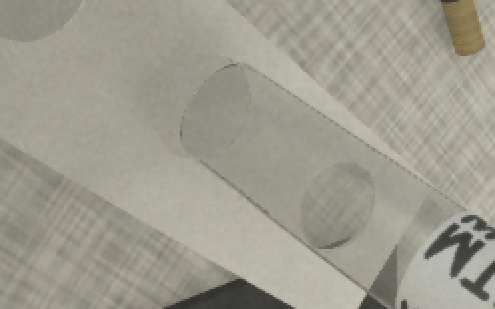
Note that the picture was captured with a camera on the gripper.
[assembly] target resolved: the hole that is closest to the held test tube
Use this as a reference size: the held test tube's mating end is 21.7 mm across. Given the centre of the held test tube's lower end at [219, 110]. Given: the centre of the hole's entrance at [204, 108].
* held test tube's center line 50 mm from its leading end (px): [399, 238]
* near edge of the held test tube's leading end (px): [190, 99]
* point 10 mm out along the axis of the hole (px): [226, 118]
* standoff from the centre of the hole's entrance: 8.3 mm
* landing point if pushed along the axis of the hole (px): [202, 102]
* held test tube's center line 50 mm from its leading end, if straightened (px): [365, 177]
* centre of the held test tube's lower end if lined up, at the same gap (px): [222, 116]
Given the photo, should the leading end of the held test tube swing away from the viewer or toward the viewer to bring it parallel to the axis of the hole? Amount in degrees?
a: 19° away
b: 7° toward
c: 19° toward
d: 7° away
a
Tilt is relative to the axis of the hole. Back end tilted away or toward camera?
away
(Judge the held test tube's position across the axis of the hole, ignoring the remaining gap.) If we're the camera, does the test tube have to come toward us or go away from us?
away from us
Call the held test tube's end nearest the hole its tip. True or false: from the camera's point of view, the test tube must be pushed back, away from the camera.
True
